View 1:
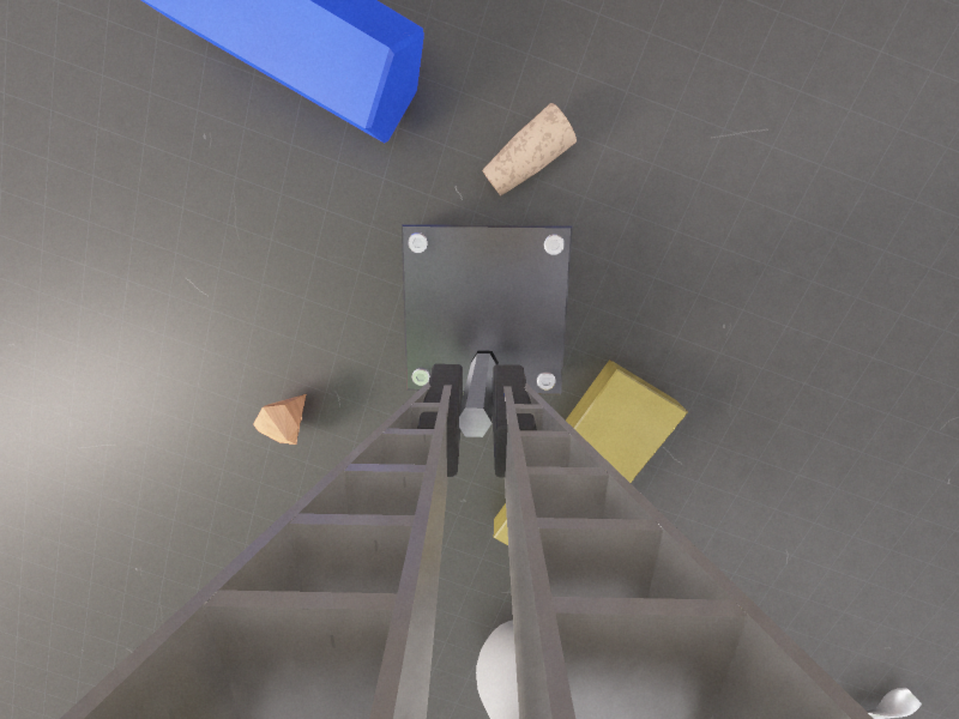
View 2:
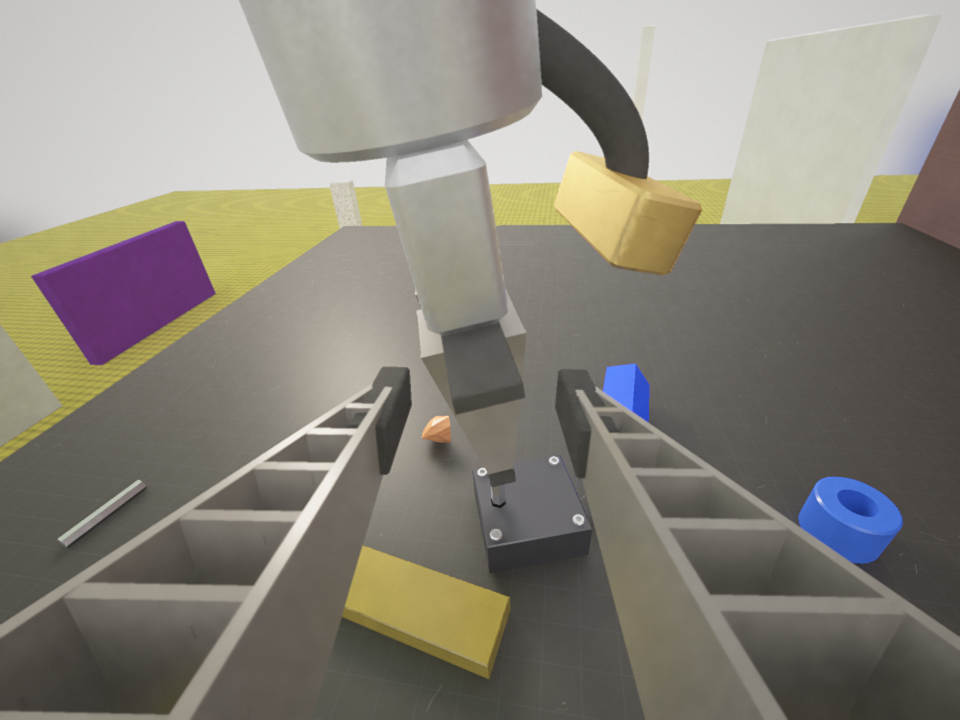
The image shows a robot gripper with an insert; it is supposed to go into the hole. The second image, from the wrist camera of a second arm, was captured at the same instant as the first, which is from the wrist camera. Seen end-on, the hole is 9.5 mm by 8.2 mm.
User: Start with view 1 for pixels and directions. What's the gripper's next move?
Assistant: It's lined up and straight, so push it straight in.
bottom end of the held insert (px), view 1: (483, 363)
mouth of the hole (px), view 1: (484, 362)
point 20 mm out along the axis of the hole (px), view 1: (481, 381)
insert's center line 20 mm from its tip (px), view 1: (480, 383)
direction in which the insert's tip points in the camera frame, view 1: [0.07, -0.27, 0.96]
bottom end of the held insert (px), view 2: (498, 499)
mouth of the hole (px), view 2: (498, 501)
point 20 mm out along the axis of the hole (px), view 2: (497, 476)
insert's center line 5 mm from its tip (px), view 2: (498, 493)
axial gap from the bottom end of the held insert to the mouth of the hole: 2 mm
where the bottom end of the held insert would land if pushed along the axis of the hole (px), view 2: (498, 500)
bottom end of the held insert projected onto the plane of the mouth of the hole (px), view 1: (483, 362)
